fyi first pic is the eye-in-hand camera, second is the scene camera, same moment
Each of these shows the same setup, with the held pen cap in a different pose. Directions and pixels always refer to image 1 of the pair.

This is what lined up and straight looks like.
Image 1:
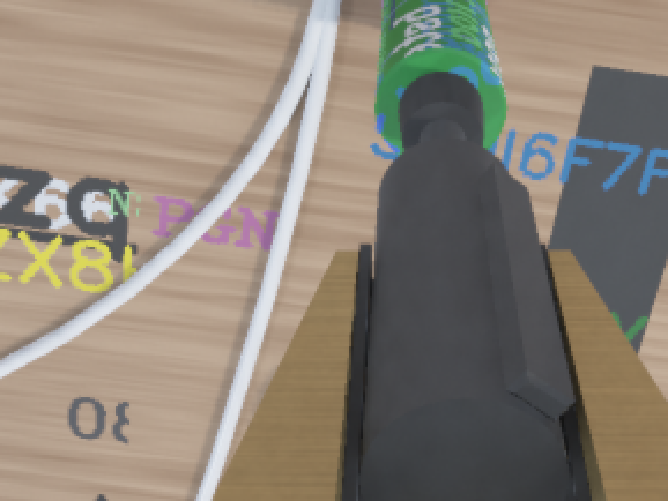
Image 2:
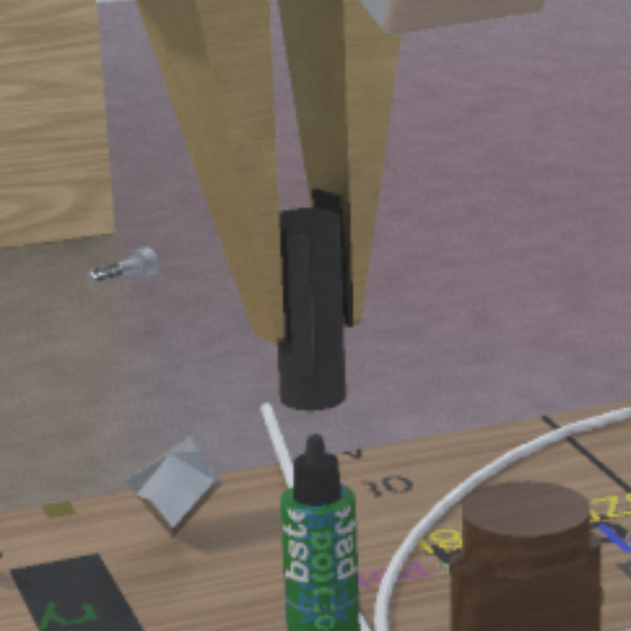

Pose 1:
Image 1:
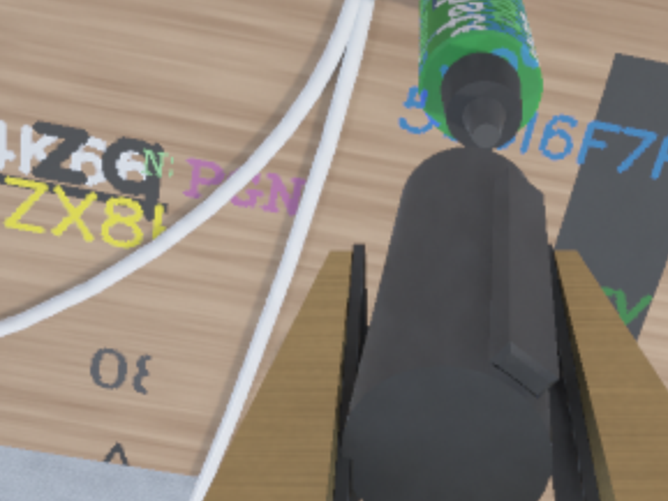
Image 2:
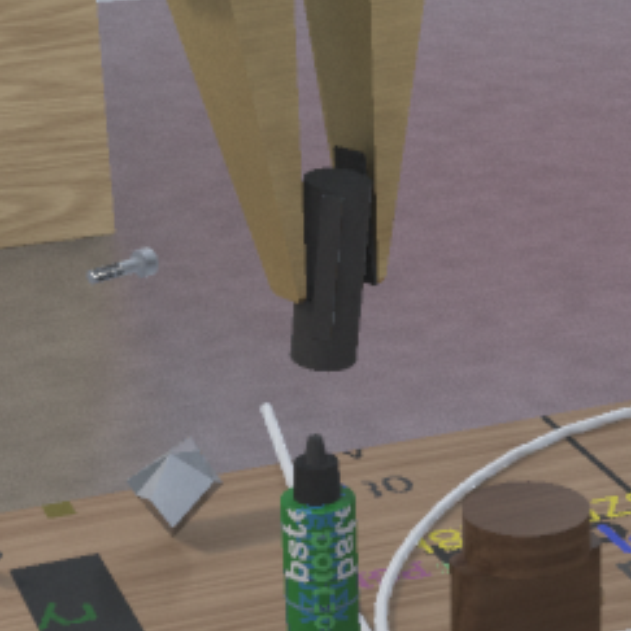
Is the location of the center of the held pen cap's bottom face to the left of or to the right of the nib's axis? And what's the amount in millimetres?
left, 3.3 mm

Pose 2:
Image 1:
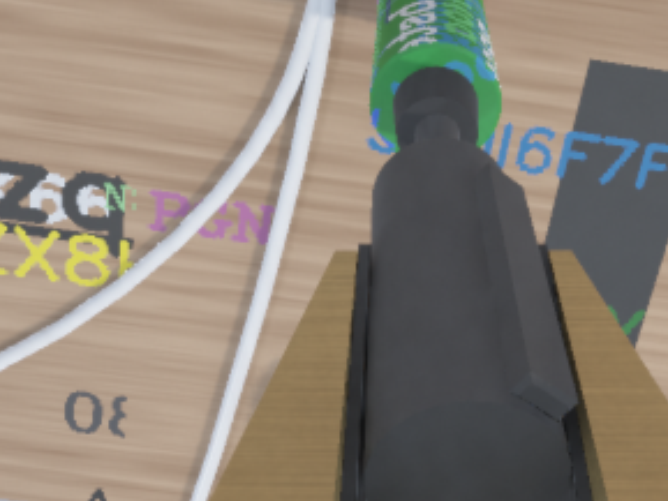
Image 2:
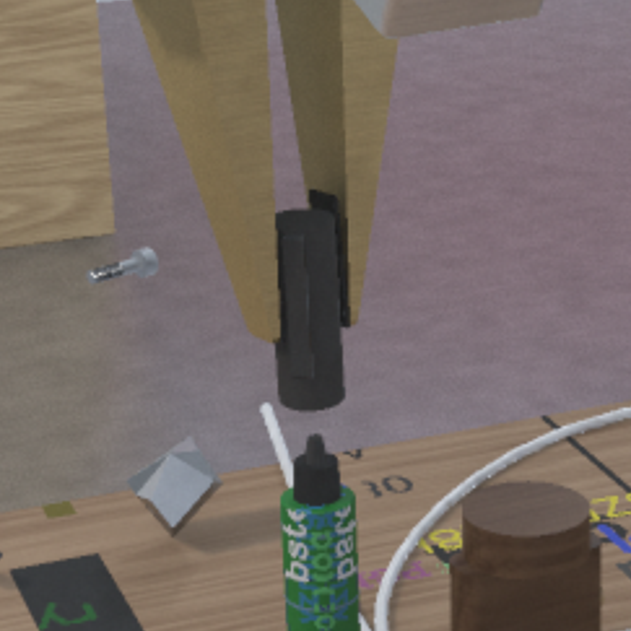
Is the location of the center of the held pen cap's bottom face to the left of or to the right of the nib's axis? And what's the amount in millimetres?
0.0 mm
